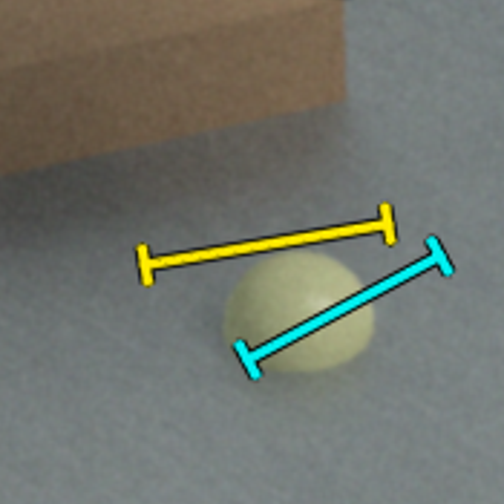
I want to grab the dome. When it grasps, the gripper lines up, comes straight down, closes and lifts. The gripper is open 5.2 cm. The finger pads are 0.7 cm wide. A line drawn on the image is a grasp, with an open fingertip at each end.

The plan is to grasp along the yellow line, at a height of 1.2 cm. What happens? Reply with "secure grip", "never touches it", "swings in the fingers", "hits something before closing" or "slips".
never touches it
